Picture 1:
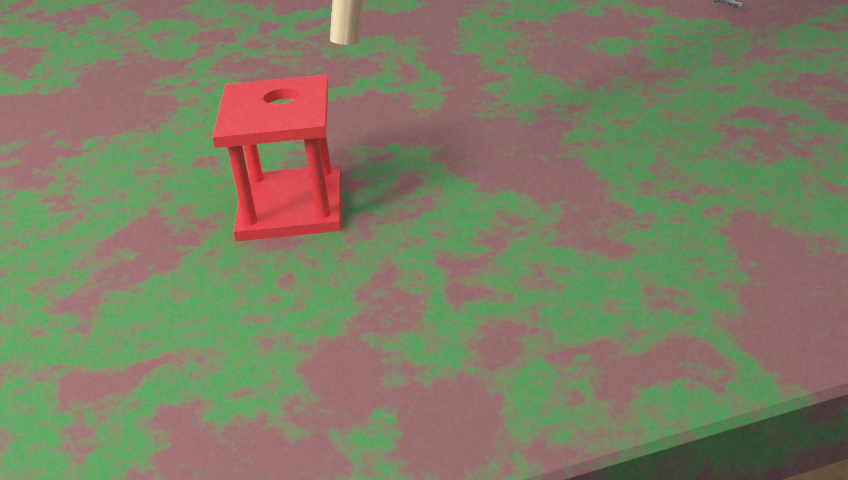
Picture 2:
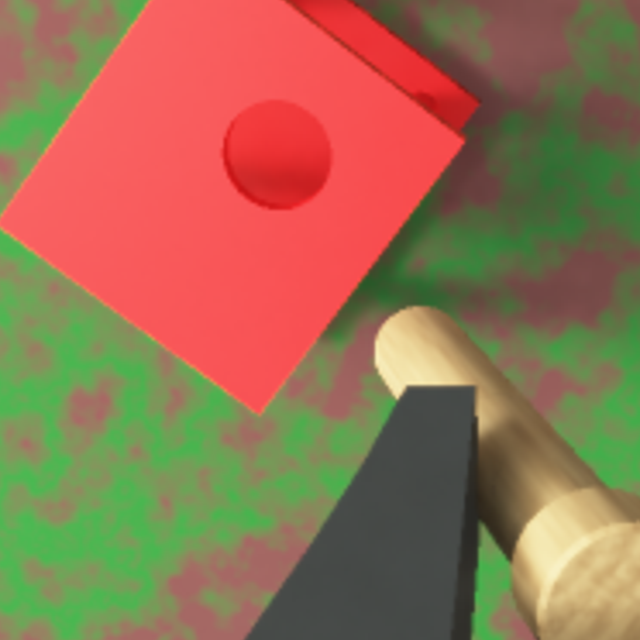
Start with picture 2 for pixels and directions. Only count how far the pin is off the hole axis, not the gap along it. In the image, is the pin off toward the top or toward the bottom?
Bottom

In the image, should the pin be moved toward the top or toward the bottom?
Top

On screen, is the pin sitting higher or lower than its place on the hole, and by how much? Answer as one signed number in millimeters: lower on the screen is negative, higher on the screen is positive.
-18.2 mm

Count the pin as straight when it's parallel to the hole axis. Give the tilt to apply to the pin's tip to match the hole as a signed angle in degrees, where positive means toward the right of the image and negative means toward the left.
+14°

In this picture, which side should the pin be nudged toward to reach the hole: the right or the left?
It should be nudged toward the left.

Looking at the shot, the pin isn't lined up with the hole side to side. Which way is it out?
Right

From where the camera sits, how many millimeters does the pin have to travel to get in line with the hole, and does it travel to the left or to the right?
17.0 mm, to the left
